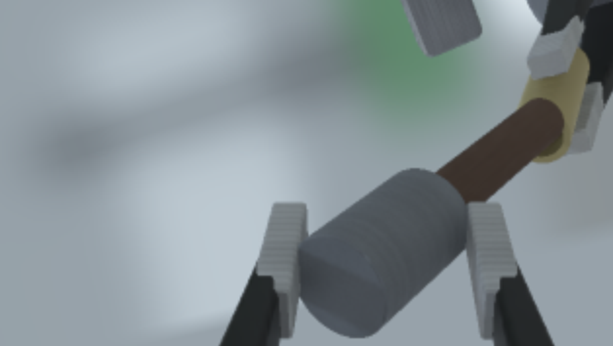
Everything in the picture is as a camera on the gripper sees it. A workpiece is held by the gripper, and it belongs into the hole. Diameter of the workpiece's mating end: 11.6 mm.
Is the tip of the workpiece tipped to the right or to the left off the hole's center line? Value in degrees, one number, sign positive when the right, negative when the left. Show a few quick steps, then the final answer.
Tip at (542, 120)
50 mm back along its center line: (444, 200)
If it were straight, that would be at (504, 237)
The difference has a component of 68.8 px to the left
At about 4.93 px/mm, that's 68.8 / 4.93 = 14.0 mm
Its rear end leans asin(14.0 / 50) = 16° that way, so its tip points to the right
Answer: 16
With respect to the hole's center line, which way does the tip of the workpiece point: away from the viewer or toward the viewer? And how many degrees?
away, 3°
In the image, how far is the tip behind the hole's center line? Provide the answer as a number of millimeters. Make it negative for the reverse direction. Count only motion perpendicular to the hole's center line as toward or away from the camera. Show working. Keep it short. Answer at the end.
Tip at (542, 120), hole at (539, 136)
Gap along the axis ≈ 1.8 mm
Pushed straight in, it lands at (543, 117)
Its miss has a component of 19.8 px toward the viewer
Scale that way ≈ 3.5 px/mm
Offset = 19.8 / 3.5 = 5.7 mm
Answer: -5.7
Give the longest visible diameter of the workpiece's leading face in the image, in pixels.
47 px
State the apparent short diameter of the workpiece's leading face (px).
41 px
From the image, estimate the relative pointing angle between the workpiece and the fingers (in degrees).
32°
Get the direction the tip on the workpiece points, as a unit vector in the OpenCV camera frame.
[0.55, -0.40, 0.73]
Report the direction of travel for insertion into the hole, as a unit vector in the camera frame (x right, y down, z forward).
[0.31, -0.56, 0.77]
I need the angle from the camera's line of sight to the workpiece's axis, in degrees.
30°
